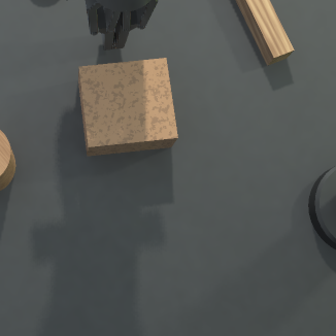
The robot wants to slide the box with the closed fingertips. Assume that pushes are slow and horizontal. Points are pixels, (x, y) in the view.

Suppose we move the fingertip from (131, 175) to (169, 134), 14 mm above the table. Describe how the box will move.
It slides, and turns counterclockwise by about 25° (seen from above).
